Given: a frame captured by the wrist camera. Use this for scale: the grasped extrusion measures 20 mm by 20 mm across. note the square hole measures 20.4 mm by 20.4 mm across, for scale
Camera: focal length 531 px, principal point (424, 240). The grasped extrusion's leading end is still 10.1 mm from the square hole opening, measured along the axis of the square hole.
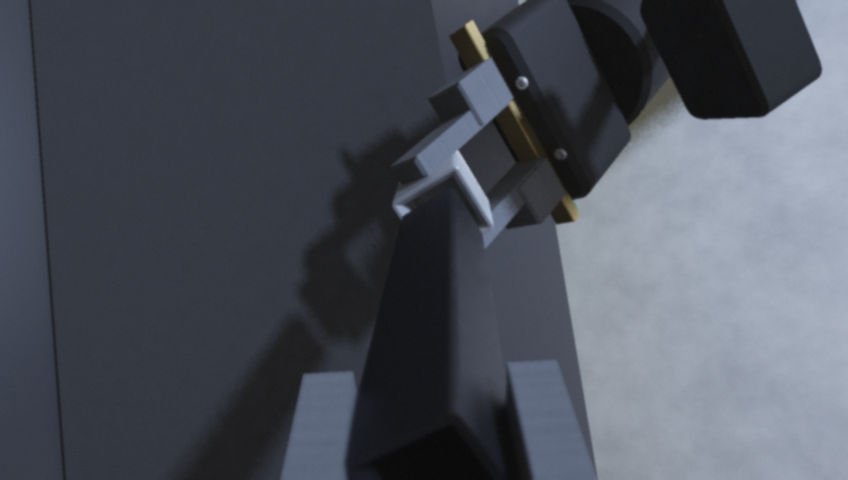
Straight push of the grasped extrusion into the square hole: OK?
Yes. It's lined up and straight, so push it straight in.
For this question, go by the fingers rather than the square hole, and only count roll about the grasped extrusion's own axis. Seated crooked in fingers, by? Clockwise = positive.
-29°
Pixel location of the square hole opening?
(442, 216)
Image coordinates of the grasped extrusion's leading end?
(442, 226)
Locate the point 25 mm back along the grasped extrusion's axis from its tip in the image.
(441, 257)
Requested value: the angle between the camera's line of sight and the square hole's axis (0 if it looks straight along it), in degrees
19
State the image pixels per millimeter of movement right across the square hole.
2.9
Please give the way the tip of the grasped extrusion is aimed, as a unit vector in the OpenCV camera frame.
[0.05, -0.37, 0.93]
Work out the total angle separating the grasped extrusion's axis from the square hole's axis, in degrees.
0
